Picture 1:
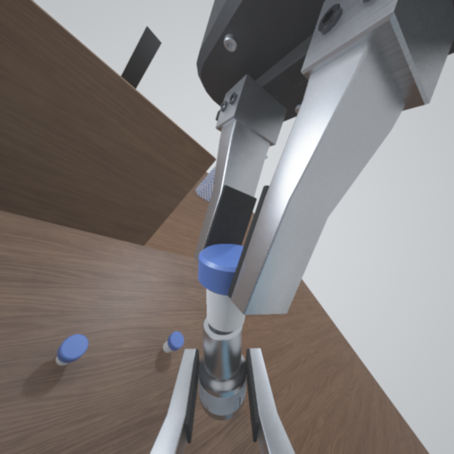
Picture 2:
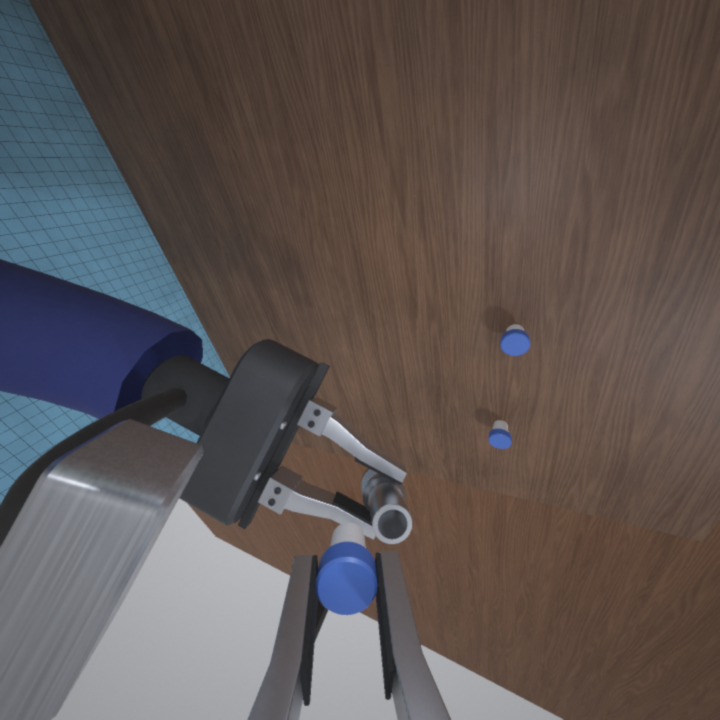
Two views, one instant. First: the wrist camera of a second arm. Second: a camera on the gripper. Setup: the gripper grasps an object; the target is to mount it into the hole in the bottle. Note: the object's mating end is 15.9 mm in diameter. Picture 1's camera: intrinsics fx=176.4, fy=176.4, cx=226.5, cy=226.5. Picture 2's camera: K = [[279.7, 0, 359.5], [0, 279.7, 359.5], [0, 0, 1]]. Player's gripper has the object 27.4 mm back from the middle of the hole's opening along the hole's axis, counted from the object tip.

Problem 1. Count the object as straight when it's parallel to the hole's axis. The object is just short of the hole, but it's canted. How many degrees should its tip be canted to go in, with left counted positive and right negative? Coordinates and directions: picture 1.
-3.8°
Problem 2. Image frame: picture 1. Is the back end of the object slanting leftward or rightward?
It slants rightward.
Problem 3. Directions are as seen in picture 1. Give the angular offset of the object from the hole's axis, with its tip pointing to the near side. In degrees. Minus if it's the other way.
-0.7
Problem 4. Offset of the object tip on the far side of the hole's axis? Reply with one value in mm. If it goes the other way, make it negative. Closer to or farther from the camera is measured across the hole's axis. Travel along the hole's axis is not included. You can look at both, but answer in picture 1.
-27.2
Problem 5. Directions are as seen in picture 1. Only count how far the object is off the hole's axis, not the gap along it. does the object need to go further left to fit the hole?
yes
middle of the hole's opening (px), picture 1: (222, 323)
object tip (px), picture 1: (225, 316)
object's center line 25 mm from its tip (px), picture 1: (231, 256)
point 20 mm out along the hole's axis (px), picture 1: (223, 291)
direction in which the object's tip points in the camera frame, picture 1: [-0.08, 0.97, 0.24]
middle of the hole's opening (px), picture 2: (392, 524)
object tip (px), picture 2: (348, 537)
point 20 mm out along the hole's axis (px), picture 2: (399, 549)
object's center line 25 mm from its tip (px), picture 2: (346, 586)
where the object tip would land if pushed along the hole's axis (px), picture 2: (347, 505)
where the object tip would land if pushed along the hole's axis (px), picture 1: (225, 372)
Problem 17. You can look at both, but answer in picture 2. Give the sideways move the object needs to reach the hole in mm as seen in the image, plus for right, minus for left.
+22.6 mm
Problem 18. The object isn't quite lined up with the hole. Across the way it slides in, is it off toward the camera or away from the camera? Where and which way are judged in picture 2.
toward
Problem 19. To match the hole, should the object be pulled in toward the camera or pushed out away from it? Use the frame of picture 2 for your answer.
Pushed out
